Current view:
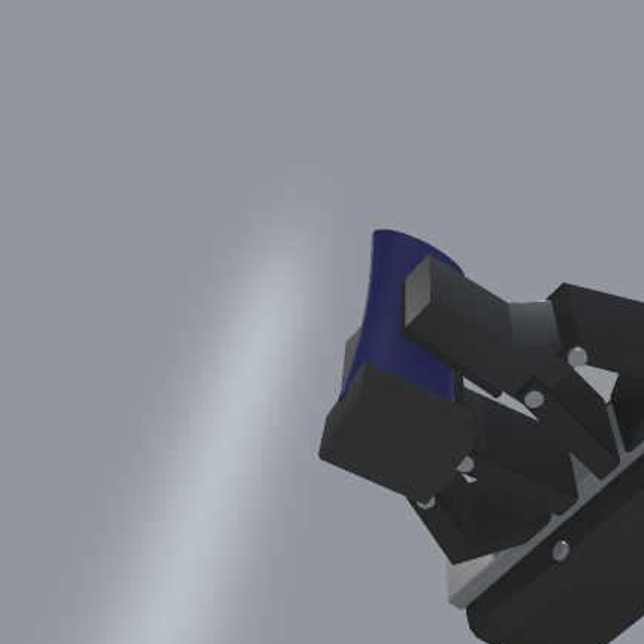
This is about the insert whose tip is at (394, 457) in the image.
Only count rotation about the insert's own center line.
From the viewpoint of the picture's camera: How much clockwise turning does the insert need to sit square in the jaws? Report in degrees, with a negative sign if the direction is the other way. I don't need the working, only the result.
9
